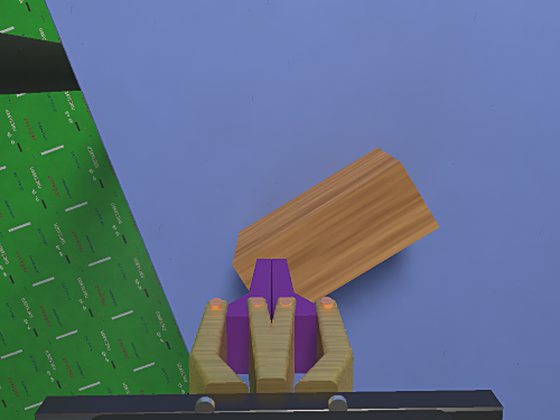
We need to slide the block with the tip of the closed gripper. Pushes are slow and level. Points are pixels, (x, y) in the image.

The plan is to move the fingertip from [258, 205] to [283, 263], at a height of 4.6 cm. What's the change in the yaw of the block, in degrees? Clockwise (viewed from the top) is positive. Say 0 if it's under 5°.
-23

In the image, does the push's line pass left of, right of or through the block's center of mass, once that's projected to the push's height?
Left of it

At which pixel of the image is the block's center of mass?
[329, 229]

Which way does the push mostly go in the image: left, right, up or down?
down
